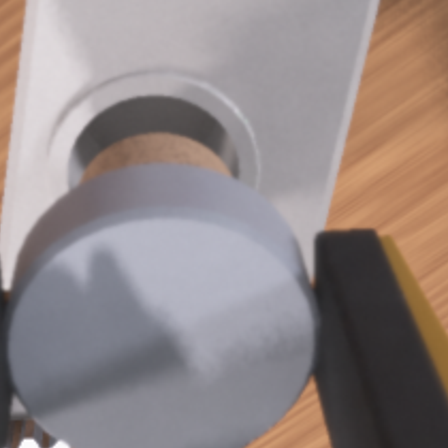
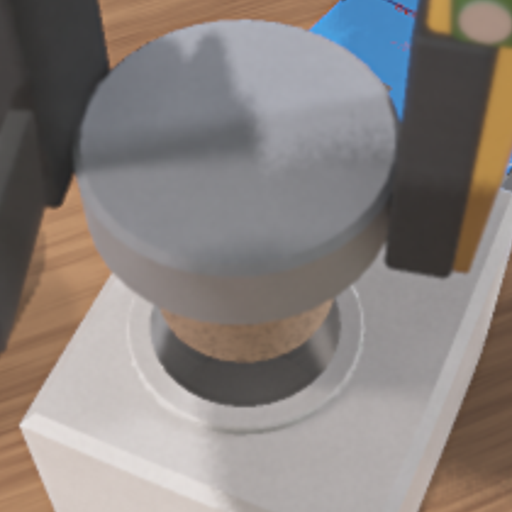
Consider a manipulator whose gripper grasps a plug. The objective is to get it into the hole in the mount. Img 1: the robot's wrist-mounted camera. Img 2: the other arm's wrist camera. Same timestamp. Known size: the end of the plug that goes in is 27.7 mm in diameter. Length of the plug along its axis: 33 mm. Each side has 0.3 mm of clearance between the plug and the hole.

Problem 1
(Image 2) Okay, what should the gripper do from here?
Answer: It's lined up and straight, so push it straight in.
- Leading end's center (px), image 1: (156, 206)
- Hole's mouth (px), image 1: (153, 174)
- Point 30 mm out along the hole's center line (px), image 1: (157, 278)
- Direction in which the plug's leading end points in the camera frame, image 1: [-0.06, -0.36, 0.93]
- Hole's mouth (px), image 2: (245, 322)
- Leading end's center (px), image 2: (245, 283)
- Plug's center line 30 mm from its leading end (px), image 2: (238, 148)
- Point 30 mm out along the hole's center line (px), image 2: (240, 196)
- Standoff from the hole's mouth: 10.5 mm
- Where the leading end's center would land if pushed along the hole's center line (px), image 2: (246, 322)
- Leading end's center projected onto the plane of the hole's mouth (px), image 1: (154, 174)

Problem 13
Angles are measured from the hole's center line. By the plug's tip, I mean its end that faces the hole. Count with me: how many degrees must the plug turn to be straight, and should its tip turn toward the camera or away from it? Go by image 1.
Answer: 2 degrees, away from the camera.
